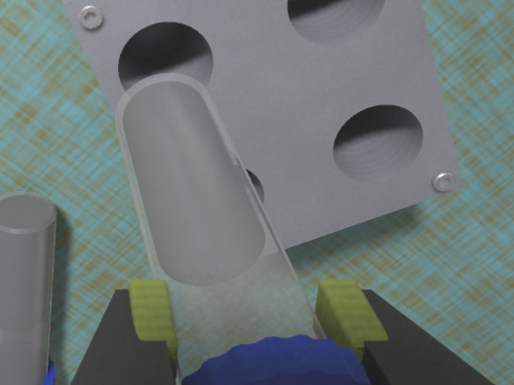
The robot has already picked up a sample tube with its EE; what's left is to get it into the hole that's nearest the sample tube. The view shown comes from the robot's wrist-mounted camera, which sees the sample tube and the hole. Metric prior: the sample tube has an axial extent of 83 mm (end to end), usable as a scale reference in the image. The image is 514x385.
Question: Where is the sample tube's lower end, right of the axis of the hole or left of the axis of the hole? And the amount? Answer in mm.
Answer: 4 mm left
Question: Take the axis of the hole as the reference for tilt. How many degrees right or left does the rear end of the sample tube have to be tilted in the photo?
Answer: 2° left.
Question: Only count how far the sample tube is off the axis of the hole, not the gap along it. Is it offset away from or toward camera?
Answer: Away
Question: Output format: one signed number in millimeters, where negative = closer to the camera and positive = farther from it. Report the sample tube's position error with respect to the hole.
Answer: 6
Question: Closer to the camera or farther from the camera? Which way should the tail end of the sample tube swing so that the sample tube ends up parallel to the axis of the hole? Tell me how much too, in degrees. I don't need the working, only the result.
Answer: 9° closer
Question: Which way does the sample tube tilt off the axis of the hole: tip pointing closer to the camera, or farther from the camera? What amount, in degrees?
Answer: 9° closer
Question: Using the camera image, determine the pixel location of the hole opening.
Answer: (165, 66)
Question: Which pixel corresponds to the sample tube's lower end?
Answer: (162, 112)
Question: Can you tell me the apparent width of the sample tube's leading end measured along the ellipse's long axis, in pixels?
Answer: 89
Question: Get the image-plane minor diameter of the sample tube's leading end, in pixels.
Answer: 70
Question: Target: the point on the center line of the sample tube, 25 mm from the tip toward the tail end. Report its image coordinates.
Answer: (186, 177)
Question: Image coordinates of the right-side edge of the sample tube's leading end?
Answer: (205, 98)
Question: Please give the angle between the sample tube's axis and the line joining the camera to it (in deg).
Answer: 38
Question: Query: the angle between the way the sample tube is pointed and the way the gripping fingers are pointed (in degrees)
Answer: 12
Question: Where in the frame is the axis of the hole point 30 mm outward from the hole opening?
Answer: (184, 119)
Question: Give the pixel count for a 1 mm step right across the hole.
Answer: 3.7
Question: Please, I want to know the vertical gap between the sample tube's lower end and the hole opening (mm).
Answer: 13
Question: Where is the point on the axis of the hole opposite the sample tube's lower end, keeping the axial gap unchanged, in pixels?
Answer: (173, 88)
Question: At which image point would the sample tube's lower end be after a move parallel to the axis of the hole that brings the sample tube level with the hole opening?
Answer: (155, 89)
